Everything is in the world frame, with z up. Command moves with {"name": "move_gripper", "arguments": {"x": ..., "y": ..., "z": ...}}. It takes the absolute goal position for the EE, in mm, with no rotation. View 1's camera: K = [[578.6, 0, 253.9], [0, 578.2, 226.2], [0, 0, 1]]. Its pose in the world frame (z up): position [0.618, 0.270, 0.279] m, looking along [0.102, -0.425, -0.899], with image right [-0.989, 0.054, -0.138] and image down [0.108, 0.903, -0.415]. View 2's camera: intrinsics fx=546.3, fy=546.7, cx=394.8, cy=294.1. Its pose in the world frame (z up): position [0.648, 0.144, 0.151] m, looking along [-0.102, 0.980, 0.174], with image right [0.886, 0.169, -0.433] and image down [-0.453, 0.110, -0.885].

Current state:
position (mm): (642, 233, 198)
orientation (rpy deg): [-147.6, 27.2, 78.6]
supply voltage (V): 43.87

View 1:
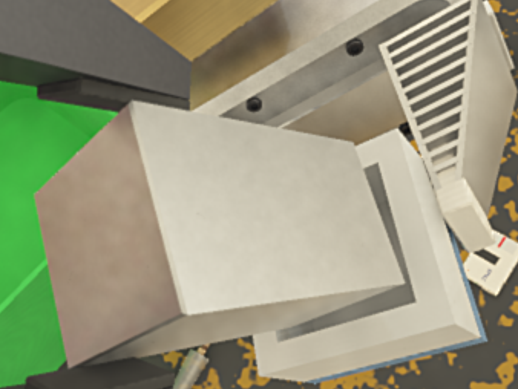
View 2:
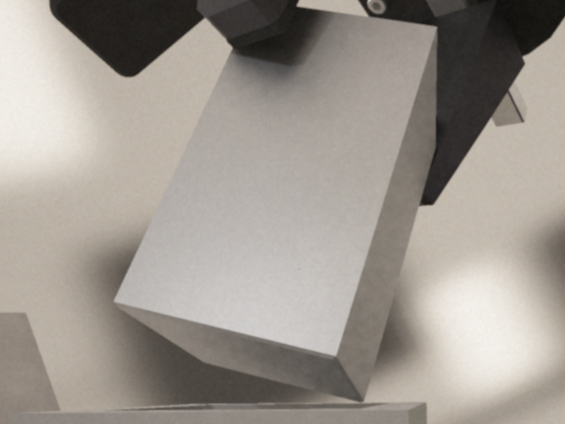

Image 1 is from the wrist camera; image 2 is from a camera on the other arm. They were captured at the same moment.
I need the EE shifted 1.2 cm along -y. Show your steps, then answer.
Now at (642, 233, 198)
Move by (0, -12, 0)
x: 642 + 0 = 642
y: 233 - 12 = 221
z: 198 + 0 = 198
Answer: {"name": "move_gripper", "arguments": {"x": 642, "y": 221, "z": 198}}

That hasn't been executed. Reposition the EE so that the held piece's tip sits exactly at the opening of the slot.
{"name": "move_gripper", "arguments": {"x": 641, "y": 234, "z": 191}}
